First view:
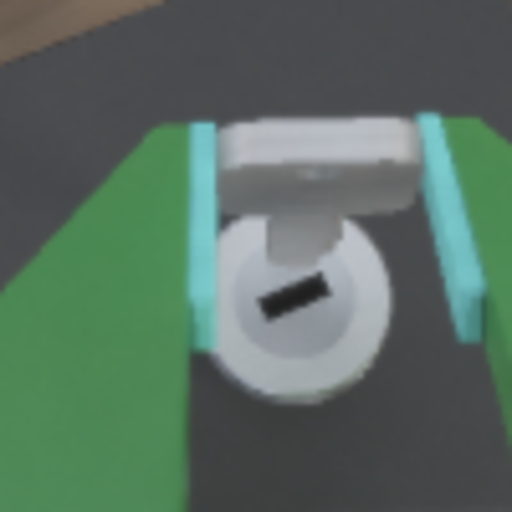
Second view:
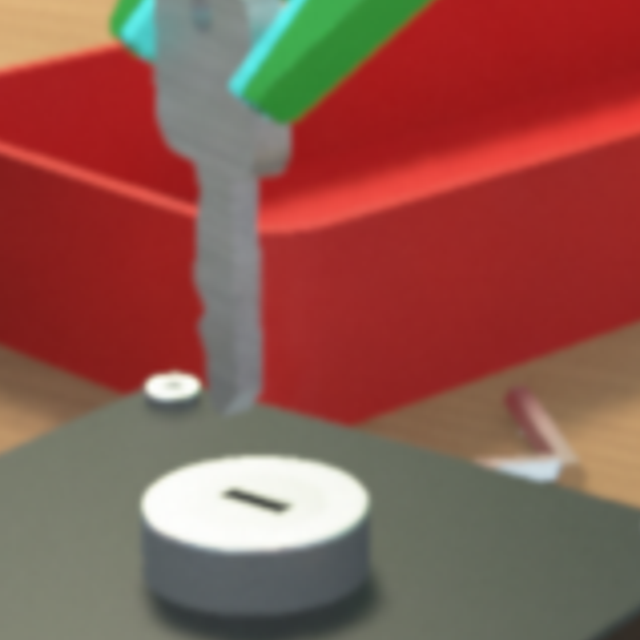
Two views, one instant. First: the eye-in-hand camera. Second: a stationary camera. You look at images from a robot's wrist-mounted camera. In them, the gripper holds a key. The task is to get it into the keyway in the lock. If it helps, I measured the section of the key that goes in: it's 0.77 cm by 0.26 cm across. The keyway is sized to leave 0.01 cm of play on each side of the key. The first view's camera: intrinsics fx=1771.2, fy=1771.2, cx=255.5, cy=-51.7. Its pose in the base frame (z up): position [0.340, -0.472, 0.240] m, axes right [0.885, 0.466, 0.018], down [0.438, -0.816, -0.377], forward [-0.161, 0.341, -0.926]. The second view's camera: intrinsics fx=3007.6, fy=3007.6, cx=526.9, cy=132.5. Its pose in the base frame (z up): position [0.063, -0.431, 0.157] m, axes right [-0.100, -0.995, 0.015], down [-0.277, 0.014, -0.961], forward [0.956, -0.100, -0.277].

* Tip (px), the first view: (301, 256)
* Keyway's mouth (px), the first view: (294, 296)
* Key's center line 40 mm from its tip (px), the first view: (321, 148)
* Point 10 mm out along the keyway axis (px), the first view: (298, 278)
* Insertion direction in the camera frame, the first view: [-0.02, 0.38, 0.93]
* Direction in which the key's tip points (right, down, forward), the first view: [-0.02, 0.39, 0.92]
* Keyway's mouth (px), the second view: (255, 501)
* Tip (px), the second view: (229, 409)
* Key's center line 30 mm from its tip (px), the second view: (221, 102)
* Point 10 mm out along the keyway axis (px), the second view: (254, 402)
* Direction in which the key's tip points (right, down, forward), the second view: [0.00, 0.96, 0.29]
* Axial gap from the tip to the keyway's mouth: 10 mm
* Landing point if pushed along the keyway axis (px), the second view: (230, 504)
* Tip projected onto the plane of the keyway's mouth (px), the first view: (298, 274)
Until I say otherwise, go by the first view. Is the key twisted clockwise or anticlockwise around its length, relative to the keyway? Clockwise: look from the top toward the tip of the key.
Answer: Clockwise
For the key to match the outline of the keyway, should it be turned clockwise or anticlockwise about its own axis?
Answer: Anticlockwise
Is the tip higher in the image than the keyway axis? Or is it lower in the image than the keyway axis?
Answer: Higher
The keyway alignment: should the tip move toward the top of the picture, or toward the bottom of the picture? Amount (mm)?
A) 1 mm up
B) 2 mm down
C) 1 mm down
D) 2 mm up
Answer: B
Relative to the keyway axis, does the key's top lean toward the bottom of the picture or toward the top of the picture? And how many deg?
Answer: Up, 0.9 degrees
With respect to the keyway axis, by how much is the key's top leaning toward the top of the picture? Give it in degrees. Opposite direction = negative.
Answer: 0.9
